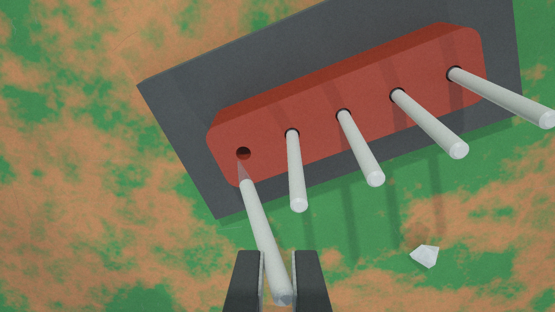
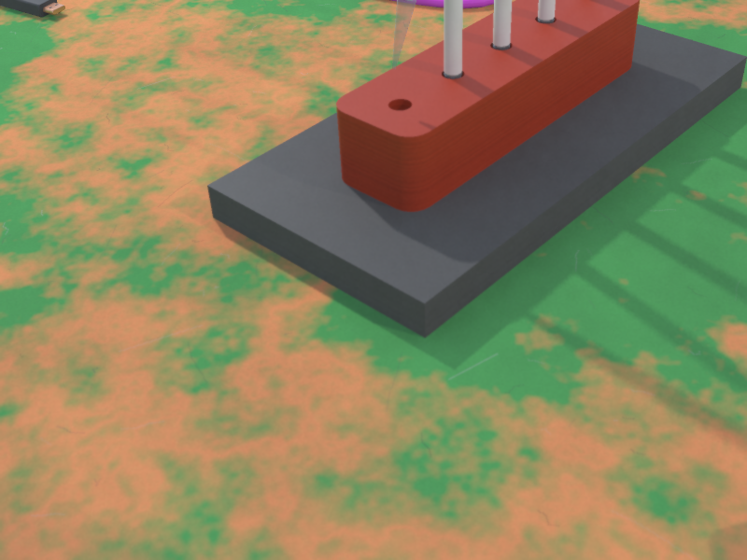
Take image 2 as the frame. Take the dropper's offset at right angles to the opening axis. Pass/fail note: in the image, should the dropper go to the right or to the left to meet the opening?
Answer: To the right
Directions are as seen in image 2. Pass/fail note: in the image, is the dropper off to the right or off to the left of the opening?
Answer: Off to the left
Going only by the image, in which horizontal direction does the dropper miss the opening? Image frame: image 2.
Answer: Leftward
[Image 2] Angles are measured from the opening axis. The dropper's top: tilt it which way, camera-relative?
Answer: Toward the camera.
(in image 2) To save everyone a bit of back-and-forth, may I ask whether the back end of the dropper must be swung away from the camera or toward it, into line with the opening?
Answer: Toward
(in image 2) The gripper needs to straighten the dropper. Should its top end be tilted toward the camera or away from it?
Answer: toward
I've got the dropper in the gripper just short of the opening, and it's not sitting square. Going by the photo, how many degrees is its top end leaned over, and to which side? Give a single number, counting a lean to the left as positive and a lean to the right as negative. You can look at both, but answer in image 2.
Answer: -12°
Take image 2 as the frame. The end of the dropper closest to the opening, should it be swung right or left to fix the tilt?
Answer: It should be swung right.
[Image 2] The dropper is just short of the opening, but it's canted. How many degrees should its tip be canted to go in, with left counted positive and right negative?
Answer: -12°
